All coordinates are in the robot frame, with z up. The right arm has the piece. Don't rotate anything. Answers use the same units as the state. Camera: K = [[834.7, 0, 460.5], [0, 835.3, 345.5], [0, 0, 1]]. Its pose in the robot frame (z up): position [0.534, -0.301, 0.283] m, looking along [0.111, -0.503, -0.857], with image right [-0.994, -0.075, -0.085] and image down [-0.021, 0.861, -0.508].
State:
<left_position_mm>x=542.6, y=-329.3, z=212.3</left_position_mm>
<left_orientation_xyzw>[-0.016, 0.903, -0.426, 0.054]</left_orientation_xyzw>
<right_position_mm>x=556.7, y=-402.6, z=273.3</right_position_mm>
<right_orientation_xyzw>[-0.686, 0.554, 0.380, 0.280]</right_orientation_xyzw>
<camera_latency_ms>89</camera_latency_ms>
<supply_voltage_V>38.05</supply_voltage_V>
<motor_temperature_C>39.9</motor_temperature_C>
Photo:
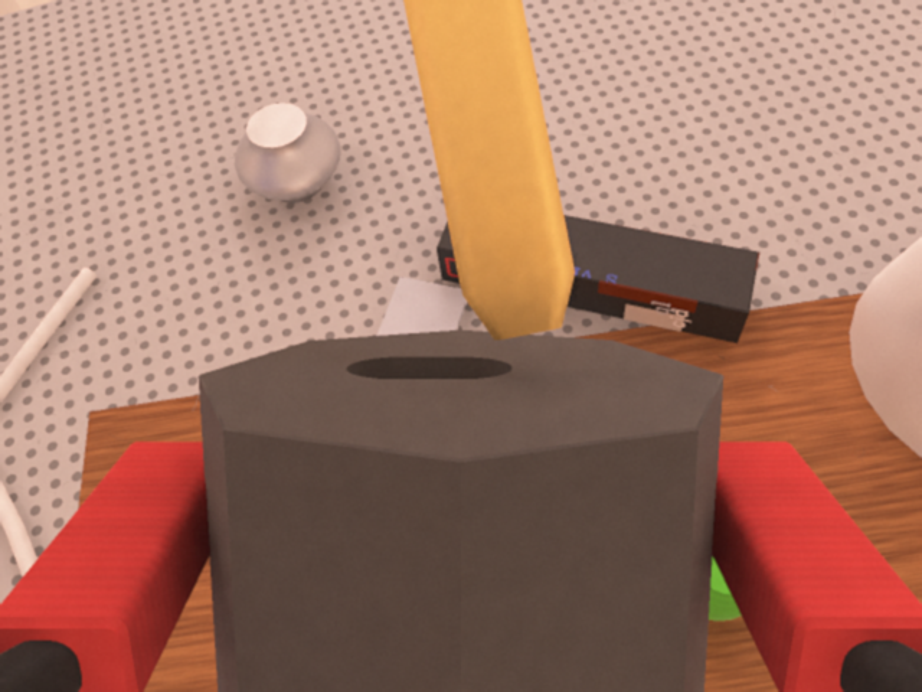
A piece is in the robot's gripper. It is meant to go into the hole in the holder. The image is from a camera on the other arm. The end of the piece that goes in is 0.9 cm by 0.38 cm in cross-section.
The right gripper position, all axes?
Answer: x=556.7, y=-402.6, z=273.3
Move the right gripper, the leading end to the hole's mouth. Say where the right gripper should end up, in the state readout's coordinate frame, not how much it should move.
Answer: x=565.0, y=-401.8, z=269.0
